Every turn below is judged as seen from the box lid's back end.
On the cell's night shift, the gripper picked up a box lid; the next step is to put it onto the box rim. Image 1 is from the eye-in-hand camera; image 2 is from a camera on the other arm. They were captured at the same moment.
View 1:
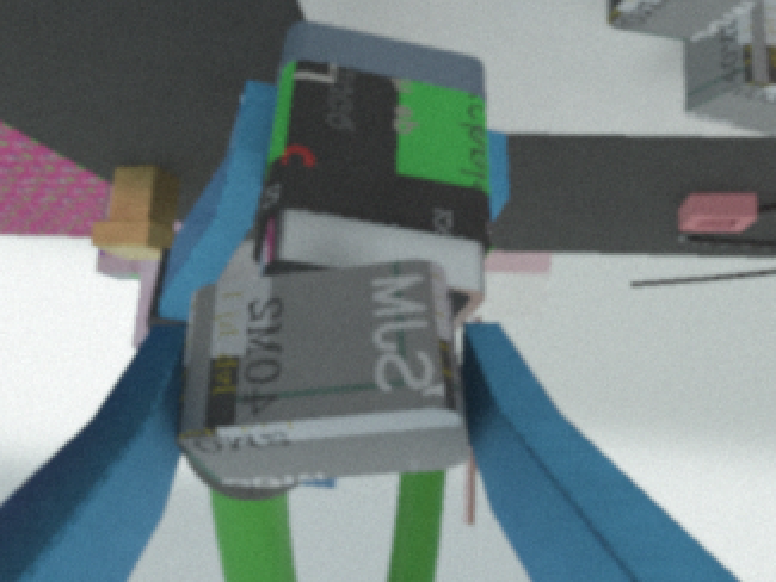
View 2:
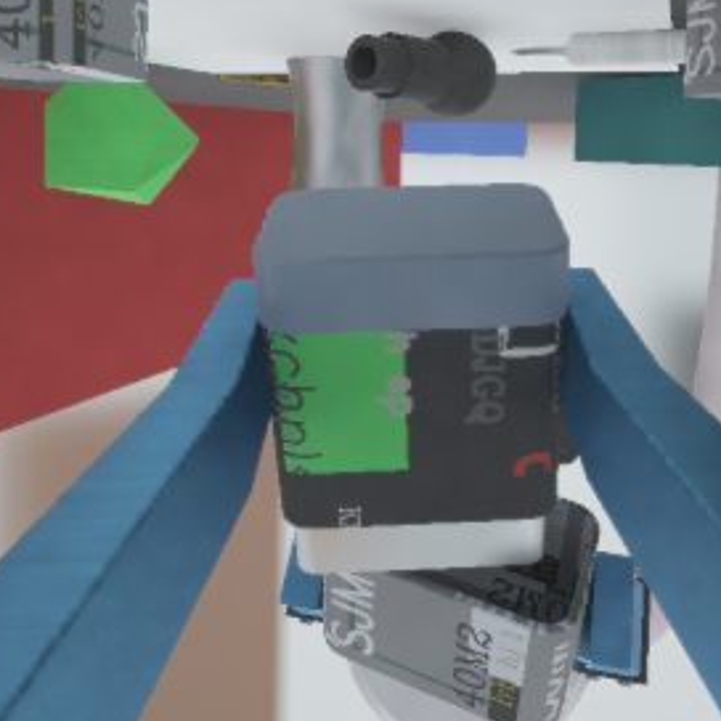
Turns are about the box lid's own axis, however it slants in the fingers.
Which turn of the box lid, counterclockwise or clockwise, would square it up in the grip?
clockwise
